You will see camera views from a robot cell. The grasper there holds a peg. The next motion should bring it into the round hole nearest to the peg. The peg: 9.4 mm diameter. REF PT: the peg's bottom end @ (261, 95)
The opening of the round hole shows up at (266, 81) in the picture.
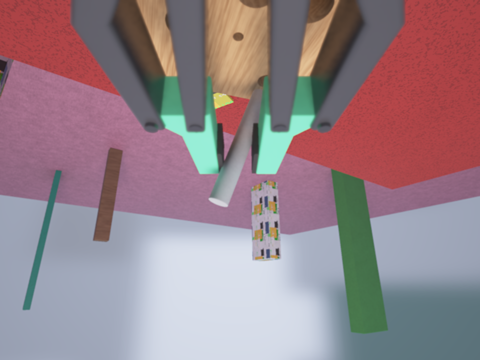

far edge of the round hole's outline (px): (266, 87)
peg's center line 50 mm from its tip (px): (227, 178)
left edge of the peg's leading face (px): (252, 93)
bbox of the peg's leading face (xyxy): [252, 89, 269, 101]
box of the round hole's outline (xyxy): [257, 75, 275, 87]
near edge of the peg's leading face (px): (260, 89)
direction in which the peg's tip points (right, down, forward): [0.34, -0.88, 0.33]
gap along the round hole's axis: 9 mm
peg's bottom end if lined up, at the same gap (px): (267, 95)
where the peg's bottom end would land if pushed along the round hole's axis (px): (260, 81)
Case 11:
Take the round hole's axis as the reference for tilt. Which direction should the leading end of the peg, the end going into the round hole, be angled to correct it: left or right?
left
